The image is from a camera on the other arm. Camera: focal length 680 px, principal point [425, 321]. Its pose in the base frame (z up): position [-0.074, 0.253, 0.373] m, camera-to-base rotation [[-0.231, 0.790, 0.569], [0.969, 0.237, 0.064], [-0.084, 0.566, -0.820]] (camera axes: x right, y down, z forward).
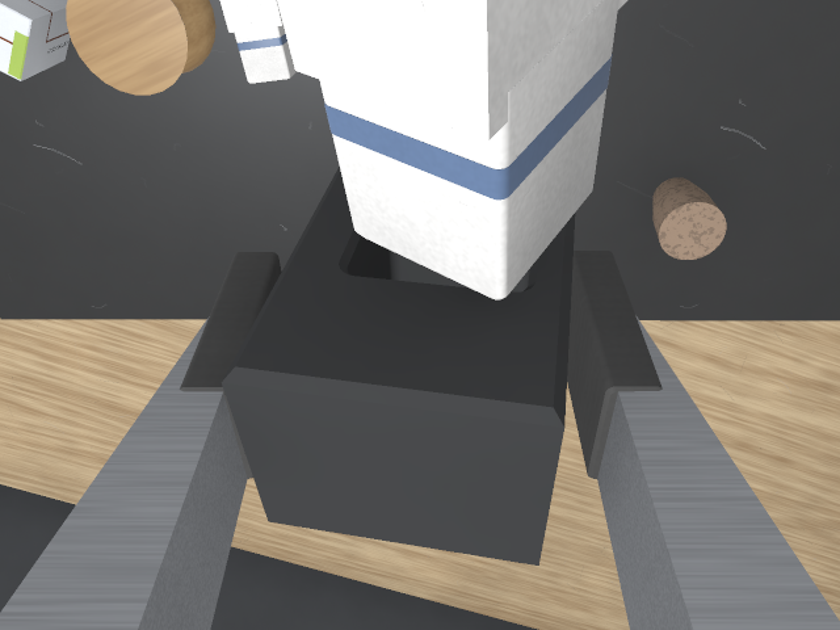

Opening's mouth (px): [448, 225]
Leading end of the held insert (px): [474, 214]
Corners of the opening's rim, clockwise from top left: [384, 175], [539, 187], [527, 288], [342, 269]
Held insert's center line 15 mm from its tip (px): [470, 117]
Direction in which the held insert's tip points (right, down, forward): [0.09, 0.61, 0.78]
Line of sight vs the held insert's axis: 47°
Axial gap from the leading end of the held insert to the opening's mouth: 5.7 mm
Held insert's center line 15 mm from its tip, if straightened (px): [477, 106]
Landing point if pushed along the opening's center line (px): [473, 249]

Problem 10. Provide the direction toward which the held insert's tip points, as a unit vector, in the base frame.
[0.91, 0.28, -0.30]

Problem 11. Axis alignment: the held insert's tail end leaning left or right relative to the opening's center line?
Left

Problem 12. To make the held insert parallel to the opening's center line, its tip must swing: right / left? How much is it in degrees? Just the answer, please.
3° left

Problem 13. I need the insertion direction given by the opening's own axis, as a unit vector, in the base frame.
[0.96, 0.24, -0.15]

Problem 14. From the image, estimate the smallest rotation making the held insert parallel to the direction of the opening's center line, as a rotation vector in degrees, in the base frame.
[2, -9, -3]

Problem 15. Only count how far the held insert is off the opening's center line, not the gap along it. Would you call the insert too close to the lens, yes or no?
Yes

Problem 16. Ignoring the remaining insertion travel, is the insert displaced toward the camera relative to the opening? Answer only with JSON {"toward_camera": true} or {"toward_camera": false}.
{"toward_camera": true}

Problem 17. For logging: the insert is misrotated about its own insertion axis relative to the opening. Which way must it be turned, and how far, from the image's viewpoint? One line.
counterclockwise 26 degrees

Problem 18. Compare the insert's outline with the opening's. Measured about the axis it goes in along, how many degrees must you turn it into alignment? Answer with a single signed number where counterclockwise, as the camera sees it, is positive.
+26 degrees

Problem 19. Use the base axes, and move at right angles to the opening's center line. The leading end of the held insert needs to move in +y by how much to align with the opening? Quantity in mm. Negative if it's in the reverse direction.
-3.8

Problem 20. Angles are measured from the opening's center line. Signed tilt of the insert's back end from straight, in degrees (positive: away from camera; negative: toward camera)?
-9°
